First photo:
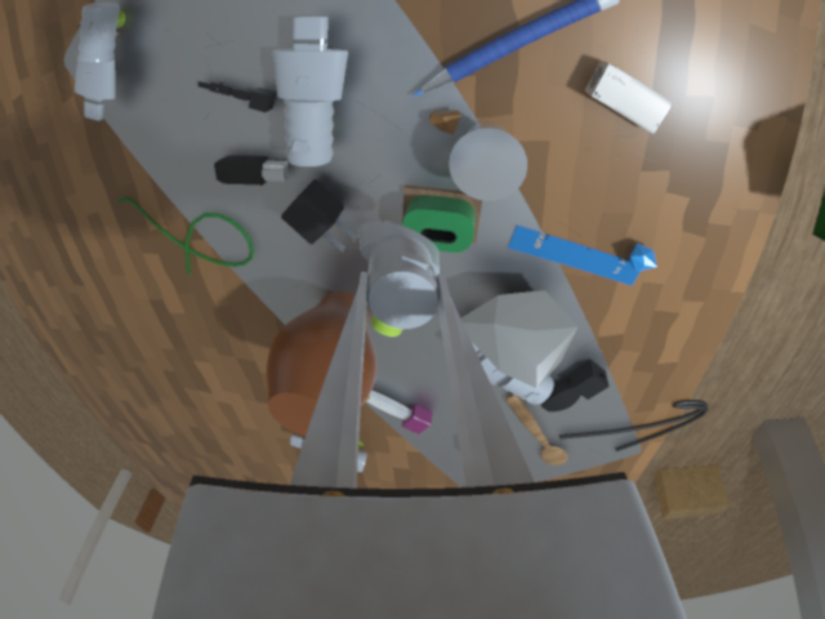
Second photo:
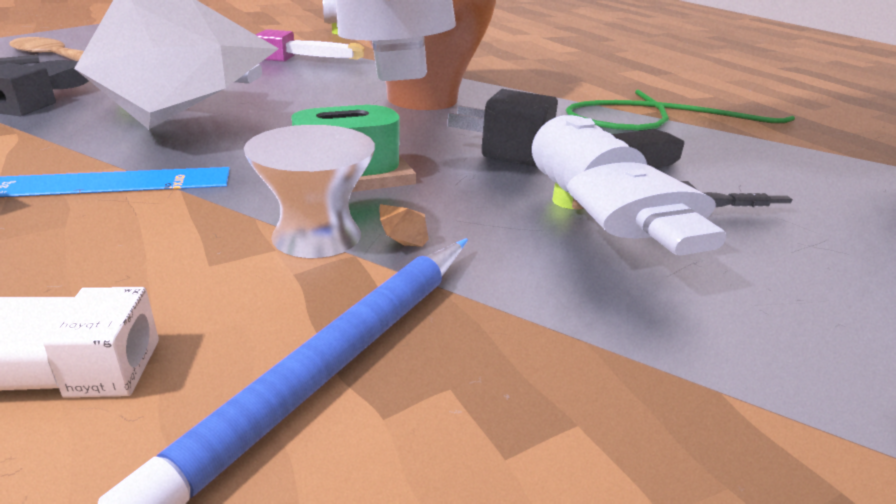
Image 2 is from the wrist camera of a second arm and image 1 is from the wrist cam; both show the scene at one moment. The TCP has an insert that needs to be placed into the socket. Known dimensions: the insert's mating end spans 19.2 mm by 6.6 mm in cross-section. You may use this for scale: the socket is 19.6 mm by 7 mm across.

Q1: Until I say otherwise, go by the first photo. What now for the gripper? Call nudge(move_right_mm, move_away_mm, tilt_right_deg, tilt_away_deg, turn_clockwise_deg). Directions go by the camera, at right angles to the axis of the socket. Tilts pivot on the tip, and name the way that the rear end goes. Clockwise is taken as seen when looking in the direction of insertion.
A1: nudge(22.8, 7.1, -9, 13, -18)
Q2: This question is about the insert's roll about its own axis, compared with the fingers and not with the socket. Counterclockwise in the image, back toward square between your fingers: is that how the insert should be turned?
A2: Yes
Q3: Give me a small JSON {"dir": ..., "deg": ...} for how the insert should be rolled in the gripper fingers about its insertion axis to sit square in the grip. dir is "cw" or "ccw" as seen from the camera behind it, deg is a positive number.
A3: {"dir": "ccw", "deg": 18}
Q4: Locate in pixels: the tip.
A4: [398, 229]
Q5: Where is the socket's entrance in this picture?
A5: [438, 236]
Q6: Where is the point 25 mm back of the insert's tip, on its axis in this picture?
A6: [399, 245]
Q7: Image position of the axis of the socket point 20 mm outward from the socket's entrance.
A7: [435, 253]
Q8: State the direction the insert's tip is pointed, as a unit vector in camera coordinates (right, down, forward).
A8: [-0.06, -0.47, 0.88]
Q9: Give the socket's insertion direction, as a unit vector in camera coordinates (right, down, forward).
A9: [0.14, -0.62, 0.77]
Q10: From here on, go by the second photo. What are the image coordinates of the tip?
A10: [402, 75]
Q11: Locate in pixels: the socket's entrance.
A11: [342, 114]
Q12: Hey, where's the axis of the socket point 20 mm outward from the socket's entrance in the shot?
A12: [340, 63]
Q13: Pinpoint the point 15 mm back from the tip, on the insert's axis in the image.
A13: [398, 38]
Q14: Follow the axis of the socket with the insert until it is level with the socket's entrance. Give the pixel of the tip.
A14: [401, 118]
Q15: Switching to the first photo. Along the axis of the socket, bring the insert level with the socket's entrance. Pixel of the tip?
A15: [403, 215]
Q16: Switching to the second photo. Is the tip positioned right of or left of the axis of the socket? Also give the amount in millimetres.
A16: 23.5 mm right
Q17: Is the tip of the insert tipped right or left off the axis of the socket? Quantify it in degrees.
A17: 7 deg right
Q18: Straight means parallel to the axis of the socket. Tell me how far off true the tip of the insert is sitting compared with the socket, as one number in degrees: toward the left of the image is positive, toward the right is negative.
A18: -7°
